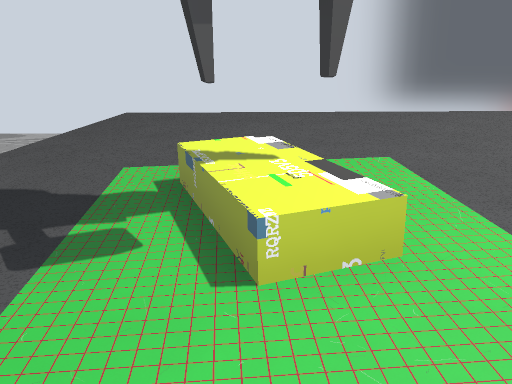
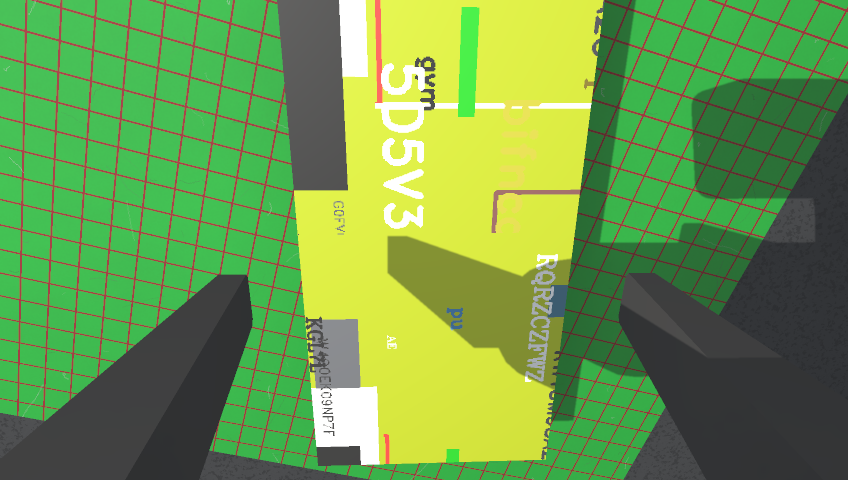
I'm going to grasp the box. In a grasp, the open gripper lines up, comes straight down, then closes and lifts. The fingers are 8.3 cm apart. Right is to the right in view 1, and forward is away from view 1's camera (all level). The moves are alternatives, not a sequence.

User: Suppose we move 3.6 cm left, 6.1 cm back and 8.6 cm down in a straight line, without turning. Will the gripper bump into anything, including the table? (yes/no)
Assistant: yes

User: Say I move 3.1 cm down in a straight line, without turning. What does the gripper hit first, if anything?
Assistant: Nothing
